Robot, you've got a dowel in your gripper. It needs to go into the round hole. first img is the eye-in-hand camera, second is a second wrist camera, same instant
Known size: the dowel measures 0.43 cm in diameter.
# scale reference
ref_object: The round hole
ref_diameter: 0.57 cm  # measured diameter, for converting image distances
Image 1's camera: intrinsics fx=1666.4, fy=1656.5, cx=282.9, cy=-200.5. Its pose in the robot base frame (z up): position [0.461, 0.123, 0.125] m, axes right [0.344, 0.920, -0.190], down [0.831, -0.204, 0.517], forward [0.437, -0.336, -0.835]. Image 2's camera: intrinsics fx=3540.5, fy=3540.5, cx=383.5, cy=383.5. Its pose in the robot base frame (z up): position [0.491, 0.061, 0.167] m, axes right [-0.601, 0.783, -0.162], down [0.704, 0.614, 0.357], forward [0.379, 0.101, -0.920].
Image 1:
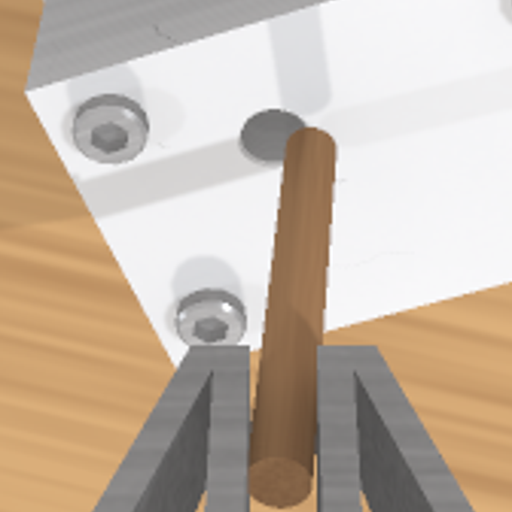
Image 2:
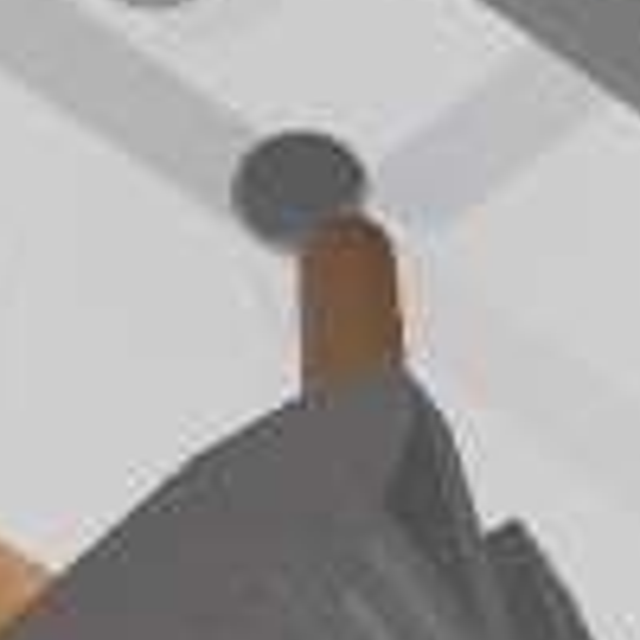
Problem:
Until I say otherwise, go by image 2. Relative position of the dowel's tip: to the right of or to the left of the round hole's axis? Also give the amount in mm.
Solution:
Right, 2.0 mm
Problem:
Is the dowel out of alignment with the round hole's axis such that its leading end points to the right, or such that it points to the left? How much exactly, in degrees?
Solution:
Left, 2 degrees
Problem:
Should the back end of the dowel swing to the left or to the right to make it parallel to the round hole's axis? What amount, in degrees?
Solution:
Left, 2 degrees
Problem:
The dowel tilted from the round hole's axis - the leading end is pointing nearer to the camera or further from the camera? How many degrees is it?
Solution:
Further, 6 degrees
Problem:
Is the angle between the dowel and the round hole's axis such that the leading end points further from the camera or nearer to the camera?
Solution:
Further
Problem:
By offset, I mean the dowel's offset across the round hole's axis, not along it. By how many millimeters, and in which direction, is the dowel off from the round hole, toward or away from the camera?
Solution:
2.3 mm away from the camera
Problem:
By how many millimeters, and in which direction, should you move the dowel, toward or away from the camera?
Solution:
2.3 mm toward the camera
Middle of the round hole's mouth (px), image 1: [274, 138]
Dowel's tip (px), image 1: [311, 148]
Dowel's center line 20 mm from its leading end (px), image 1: [295, 308]
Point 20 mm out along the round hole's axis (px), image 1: [273, 312]
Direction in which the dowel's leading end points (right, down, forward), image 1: [0.07, -0.39, 0.92]
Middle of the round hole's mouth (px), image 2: [302, 193]
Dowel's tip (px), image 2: [346, 260]
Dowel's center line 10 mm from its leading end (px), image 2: [351, 345]
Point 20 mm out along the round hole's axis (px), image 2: [292, 415]
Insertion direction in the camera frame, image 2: [0.00, -0.47, 0.88]
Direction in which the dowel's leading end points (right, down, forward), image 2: [-0.03, -0.38, 0.93]
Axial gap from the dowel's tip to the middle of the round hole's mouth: 1.7 mm
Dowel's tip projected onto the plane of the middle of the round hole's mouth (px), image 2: [346, 243]
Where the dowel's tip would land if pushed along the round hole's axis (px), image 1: [310, 135]
